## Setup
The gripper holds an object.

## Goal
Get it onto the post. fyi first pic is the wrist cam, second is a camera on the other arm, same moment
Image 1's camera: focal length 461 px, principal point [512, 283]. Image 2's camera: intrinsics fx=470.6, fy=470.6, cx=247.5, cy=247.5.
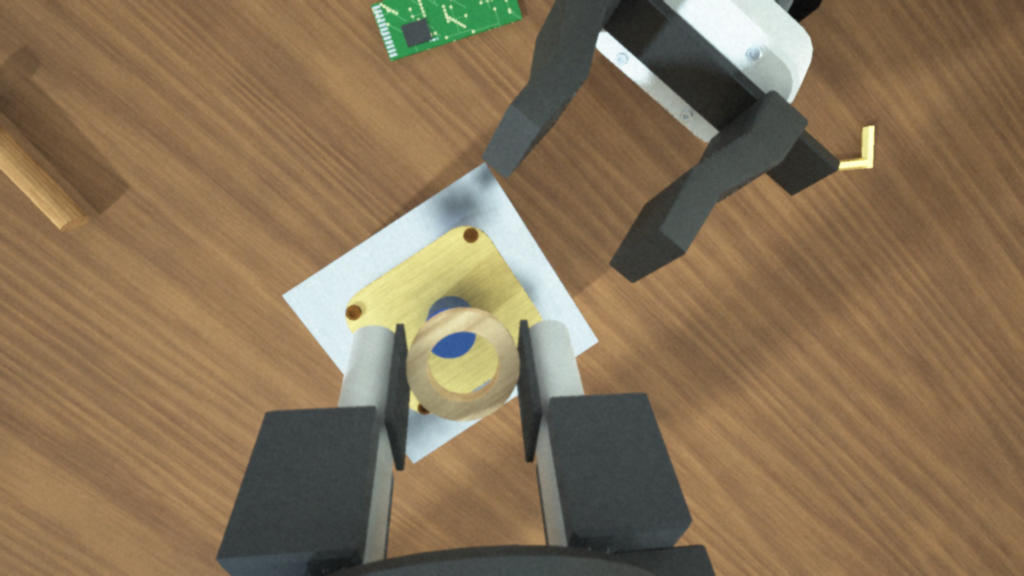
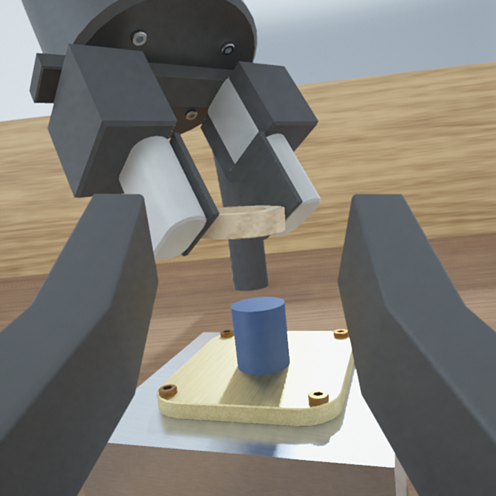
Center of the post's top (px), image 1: [449, 333]
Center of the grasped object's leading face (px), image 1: [463, 360]
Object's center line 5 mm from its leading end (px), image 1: [463, 365]
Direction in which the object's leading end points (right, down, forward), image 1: [-0.09, -0.11, 0.99]
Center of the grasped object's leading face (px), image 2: [236, 232]
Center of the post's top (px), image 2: [257, 303]
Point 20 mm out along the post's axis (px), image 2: [251, 243]
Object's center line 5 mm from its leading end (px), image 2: [235, 216]
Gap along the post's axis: 24 mm
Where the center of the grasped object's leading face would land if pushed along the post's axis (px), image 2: [244, 306]
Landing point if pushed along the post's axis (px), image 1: [463, 336]
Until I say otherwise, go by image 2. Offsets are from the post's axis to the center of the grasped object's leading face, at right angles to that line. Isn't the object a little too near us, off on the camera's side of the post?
Yes
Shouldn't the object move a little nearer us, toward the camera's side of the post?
No
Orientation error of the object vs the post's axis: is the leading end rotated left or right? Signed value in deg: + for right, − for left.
-3
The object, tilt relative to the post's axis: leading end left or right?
Left
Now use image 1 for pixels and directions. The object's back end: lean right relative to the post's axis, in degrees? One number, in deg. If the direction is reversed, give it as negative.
-1
